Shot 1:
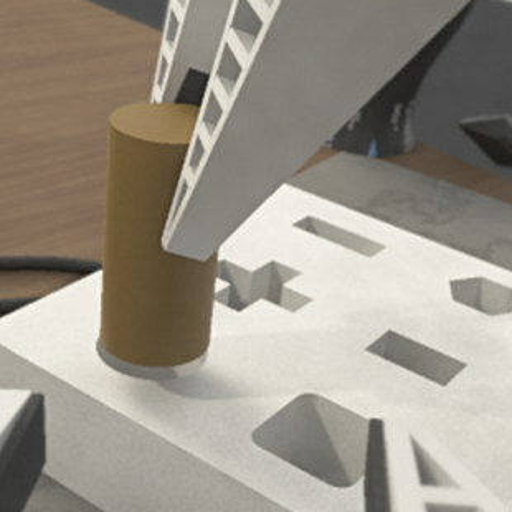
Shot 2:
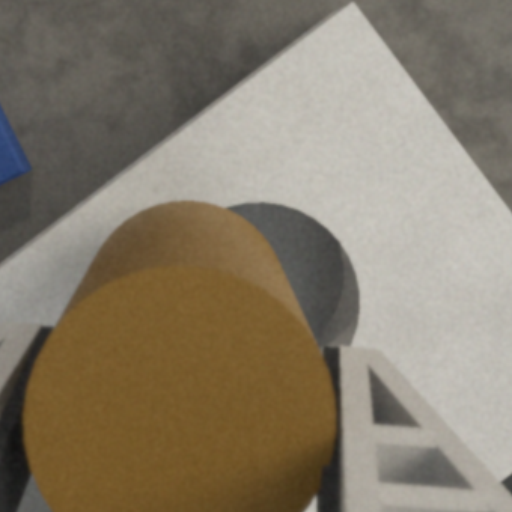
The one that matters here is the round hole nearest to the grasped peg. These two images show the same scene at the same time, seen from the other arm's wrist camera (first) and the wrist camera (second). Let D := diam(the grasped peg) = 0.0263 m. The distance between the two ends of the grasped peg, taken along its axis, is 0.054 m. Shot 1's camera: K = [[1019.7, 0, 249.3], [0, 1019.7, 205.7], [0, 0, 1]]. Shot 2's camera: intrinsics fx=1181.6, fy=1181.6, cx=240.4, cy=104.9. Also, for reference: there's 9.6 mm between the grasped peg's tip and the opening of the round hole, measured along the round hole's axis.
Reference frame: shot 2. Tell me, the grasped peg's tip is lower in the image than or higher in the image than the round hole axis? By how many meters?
higher, 0.0023 m
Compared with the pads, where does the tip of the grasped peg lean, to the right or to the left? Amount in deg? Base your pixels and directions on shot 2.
left, 5.5°
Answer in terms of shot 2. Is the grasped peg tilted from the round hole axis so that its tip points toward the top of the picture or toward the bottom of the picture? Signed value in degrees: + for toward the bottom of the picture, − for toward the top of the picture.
+0.7
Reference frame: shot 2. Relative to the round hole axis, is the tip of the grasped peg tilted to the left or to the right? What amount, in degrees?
left, 1.3°
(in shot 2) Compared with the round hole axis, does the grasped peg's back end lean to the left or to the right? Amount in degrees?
right, 1.3°
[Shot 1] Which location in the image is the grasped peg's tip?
(155, 336)
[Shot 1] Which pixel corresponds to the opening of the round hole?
(152, 347)
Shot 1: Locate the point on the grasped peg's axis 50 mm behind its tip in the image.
(169, 139)
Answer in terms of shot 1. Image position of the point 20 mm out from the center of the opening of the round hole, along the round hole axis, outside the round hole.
(158, 277)
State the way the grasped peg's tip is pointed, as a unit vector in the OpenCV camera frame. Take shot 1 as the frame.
[-0.10, 0.91, 0.40]
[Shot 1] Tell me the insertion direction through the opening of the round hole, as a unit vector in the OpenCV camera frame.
[-0.12, 0.90, 0.42]
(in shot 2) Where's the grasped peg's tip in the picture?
(185, 301)
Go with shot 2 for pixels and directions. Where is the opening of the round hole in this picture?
(258, 303)
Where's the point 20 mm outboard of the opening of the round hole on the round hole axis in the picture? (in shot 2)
(263, 336)
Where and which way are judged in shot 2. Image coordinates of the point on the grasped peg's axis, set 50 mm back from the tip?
(181, 407)
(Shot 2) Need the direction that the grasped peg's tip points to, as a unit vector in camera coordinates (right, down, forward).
[-0.04, -0.02, 1.00]
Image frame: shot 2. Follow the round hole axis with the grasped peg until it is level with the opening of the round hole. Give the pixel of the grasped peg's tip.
(188, 287)
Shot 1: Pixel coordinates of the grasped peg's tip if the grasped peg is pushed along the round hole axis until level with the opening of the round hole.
(152, 370)
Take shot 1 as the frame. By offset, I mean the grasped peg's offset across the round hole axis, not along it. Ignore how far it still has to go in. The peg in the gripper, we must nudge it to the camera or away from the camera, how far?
Away from the camera, 10.0 mm.
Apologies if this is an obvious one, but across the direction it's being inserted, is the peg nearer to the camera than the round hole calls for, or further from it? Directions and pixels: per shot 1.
nearer
